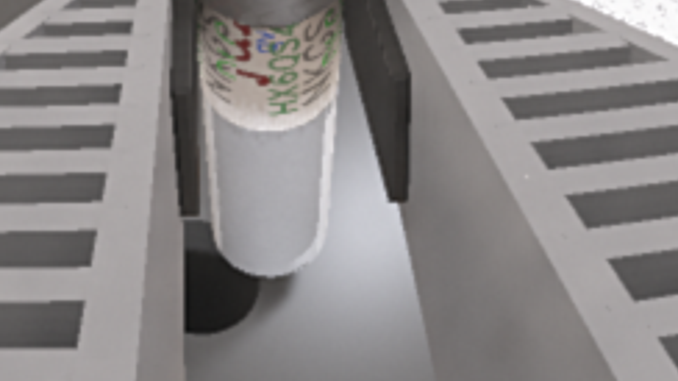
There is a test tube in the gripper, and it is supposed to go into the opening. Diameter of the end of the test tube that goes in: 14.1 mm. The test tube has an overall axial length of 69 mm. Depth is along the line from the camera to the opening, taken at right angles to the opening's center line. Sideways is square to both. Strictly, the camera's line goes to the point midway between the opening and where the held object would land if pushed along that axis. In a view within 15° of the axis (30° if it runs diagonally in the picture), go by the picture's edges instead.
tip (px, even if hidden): [270, 229]
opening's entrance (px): [196, 275]
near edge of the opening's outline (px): [169, 327]
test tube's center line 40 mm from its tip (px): [269, 38]
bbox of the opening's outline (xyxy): [131, 219, 260, 334]
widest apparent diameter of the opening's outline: 131 px
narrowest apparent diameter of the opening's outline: 113 px
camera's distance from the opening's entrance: 15.5 cm
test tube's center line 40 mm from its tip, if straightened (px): [365, 41]
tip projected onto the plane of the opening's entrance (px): [262, 243]
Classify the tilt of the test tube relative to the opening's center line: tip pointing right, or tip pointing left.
right
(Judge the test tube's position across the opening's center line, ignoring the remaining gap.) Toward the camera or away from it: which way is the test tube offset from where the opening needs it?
Away
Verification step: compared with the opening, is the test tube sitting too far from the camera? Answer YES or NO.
YES
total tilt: 14°
